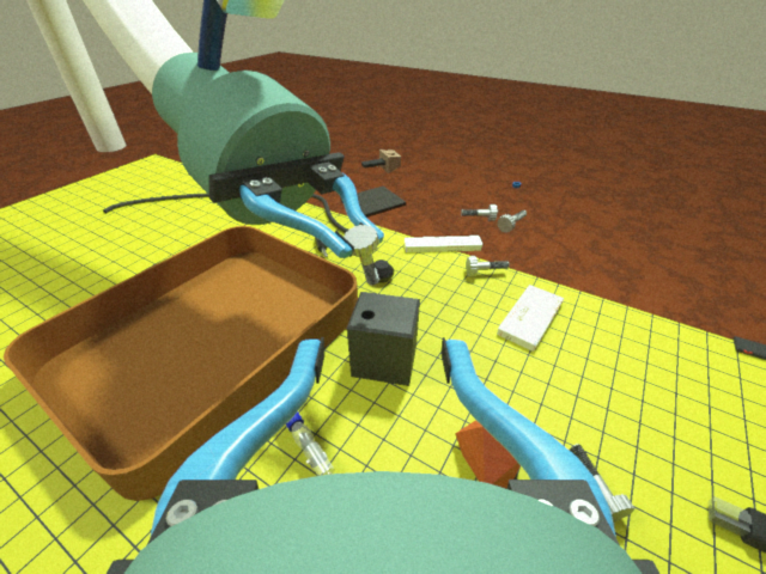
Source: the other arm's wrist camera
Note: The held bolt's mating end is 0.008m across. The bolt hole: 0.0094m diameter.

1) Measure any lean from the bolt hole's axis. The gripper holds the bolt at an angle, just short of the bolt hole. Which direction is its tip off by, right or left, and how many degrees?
Right, 10 degrees

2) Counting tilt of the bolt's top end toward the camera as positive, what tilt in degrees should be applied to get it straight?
-11°

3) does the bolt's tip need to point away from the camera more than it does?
no

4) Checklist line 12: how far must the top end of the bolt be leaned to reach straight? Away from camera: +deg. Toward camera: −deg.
11°

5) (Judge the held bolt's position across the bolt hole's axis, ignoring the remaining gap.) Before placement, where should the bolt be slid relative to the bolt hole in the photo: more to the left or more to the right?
It should be slid more to the left.

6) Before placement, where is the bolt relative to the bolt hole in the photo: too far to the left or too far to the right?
It's too far to the right.

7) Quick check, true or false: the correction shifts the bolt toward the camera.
True

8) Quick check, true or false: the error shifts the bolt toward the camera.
False

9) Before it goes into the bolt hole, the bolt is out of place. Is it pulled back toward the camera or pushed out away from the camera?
Pushed out
